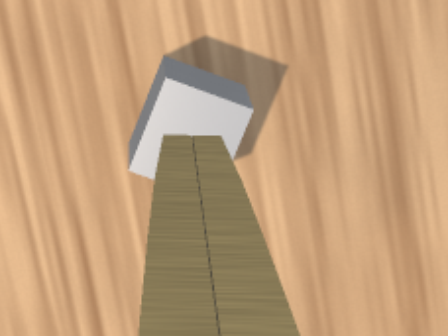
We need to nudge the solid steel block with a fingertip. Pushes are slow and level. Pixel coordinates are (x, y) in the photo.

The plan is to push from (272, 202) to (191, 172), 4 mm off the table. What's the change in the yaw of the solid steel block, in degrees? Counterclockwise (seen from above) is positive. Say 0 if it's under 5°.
-30
